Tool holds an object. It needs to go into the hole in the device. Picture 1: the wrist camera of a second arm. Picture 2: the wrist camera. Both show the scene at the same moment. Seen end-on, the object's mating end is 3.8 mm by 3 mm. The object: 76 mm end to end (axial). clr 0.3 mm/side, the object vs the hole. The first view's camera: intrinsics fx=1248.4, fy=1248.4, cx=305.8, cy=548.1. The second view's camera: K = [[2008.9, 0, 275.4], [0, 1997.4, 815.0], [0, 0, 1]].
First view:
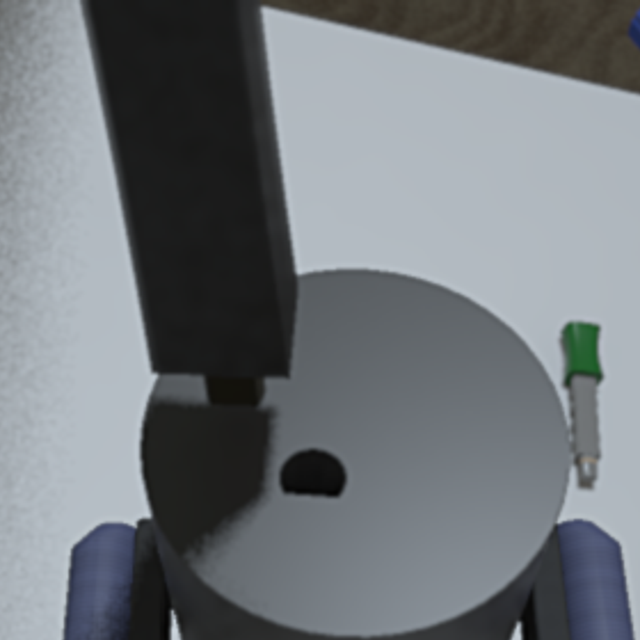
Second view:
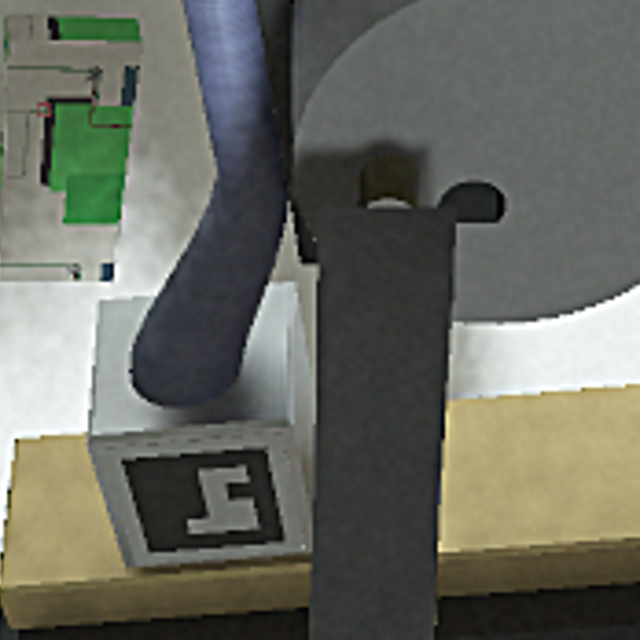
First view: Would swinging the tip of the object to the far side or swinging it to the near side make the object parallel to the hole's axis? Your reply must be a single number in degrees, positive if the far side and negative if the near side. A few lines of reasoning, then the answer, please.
If it were straight, the object would be seen about 34° from end-on
It's seen about 36° from end-on
Its tail end leans 36 - 34 = 2° to the far side, so its tip points to the near side
So: 2
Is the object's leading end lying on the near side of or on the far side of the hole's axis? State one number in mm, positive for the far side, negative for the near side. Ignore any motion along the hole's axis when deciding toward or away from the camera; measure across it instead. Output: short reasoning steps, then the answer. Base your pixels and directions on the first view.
The first view: tip at (236, 392), hole at (312, 477)
The second view: tip at (390, 177), hole at (471, 207)
Let g be the gap along the axis, d the offset away from the first view's camera, and s the offset to the right in the first view
s ≈ -4.6 mm
In the first view it looks 5.4 mm out along the axis: 0.5 g + 0.87 d + 0.05 s = 5.4
In the second view it looks -2.1 mm out along the axis: 0.68 g - 0.73 d - 0.04 s = -2.1
Solving: g = 2.2 mm, d = 5.2 mm
So: 5.2
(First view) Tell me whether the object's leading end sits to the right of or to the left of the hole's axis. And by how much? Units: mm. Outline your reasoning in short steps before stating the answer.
Tip at (236, 392), hole at (312, 477)
Gap along the axis ≈ 2.2 mm
Pushed straight in, it lands at (237, 410)
Its miss has a component of 71.8 px left
Scale that way ≈ 15.67 px/mm
Offset = 71.8 / 15.67 = 4.6 mm
So: 4.6 mm left
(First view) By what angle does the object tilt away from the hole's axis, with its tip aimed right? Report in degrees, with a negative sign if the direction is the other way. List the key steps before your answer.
Tip at (236, 392)
20 mm back along its center line: (198, 156)
If it were straight, that would be at (215, 162)
The difference has a component of 16.4 px left
At about 20.46 px/mm, that's 16.4 / 20.46 = 0.8 mm
Its tail end leans asin(0.8 / 20) = 2° that way, so its tip points right
So: 2
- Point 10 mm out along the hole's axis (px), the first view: (313, 388)
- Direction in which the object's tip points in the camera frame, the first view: [0.04, 0.47, 0.88]
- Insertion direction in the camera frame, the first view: [0.00, 0.45, 0.89]
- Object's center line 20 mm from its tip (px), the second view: (380, 422)
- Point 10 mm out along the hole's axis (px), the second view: (478, 322)
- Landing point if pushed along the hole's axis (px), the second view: (389, 153)
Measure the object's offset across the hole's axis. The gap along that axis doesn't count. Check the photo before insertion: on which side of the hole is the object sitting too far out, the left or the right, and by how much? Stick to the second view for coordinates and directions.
The left, 5.0 mm
